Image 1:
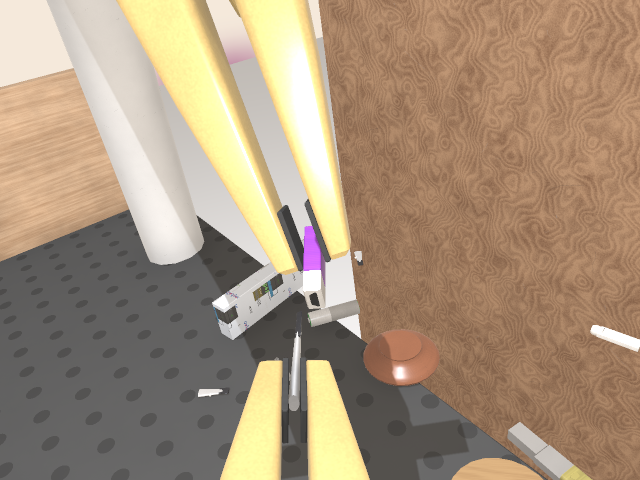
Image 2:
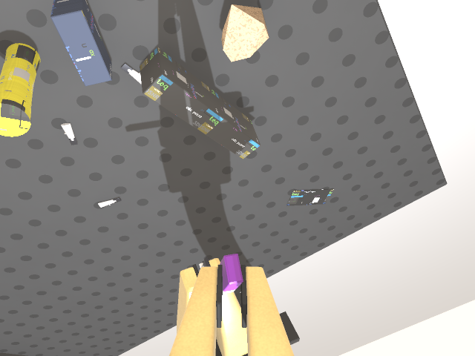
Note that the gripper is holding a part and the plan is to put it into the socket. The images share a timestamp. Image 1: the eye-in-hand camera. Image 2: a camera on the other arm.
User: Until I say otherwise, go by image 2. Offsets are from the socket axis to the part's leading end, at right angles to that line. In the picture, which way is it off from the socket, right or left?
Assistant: left
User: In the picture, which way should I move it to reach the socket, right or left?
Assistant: right
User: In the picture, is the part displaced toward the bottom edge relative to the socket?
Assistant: No
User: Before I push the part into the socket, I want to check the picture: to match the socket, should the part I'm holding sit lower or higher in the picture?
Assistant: lower
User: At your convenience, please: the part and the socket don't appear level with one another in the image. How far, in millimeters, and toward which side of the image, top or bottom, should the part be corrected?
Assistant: Toward the bottom, 6.6 mm
